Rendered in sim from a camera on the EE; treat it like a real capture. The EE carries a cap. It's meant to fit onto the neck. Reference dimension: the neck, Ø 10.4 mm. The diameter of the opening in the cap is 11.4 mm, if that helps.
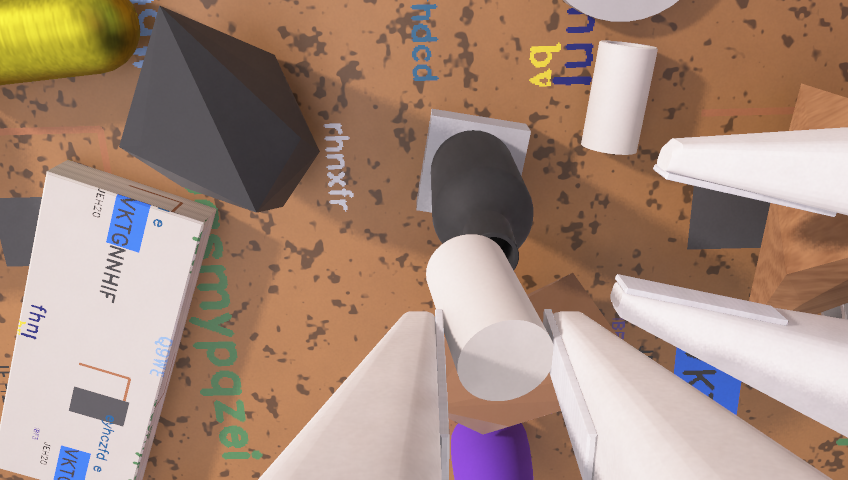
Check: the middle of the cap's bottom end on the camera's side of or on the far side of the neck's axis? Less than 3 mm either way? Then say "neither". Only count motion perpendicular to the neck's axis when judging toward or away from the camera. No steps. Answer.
neither
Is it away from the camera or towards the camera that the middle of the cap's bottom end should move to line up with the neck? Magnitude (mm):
Away, 2 mm
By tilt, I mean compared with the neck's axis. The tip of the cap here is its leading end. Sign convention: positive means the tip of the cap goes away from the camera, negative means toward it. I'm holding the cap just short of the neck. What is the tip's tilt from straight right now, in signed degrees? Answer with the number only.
-9
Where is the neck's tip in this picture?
[492, 257]
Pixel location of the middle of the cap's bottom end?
[466, 270]
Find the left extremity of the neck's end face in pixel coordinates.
[466, 262]
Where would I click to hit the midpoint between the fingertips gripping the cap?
[492, 327]
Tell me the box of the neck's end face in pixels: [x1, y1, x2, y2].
[466, 232, 519, 281]
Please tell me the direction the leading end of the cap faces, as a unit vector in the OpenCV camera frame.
[-0.17, -0.46, 0.87]
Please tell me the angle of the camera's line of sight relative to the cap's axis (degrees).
33°
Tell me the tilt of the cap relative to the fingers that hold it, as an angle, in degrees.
12°
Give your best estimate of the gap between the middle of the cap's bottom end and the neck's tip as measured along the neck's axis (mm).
8 mm
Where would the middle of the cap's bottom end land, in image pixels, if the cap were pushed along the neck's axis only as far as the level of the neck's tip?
[464, 254]
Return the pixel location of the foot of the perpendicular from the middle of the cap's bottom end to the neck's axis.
[496, 273]
